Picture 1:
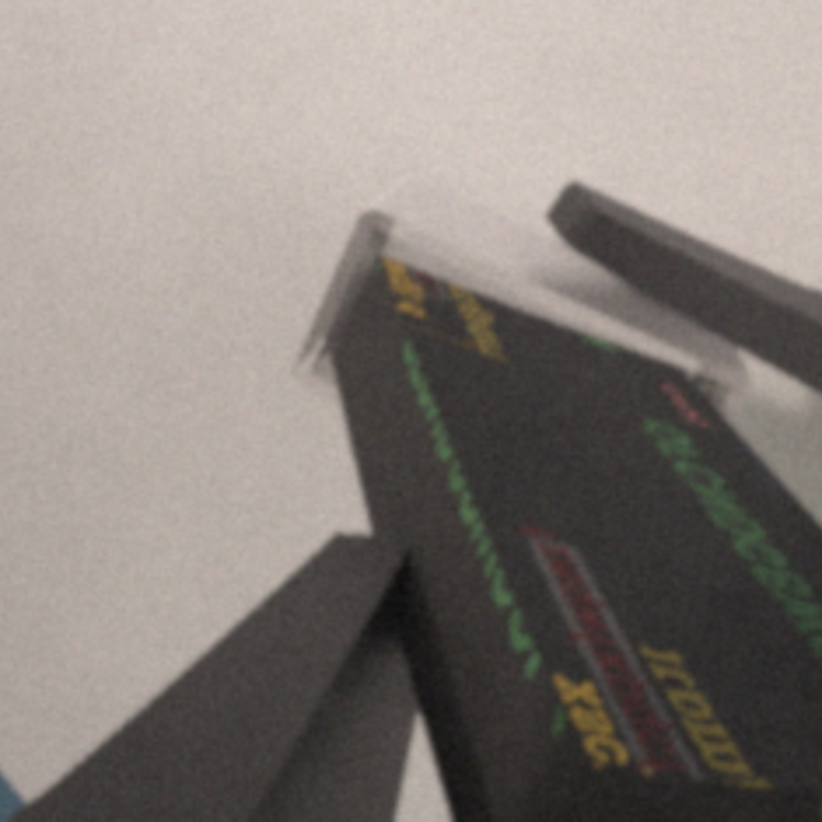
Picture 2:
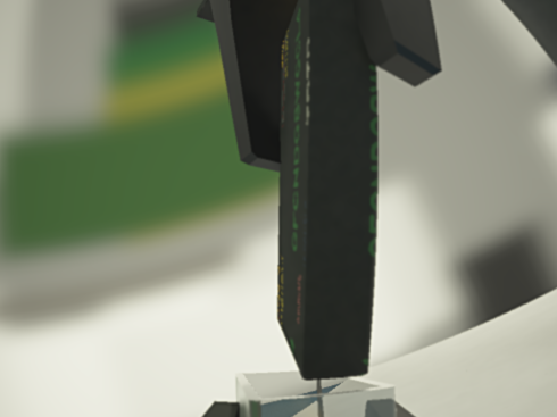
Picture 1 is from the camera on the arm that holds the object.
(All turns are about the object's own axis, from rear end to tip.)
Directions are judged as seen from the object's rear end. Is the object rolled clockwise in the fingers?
Yes
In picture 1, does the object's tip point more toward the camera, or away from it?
Away
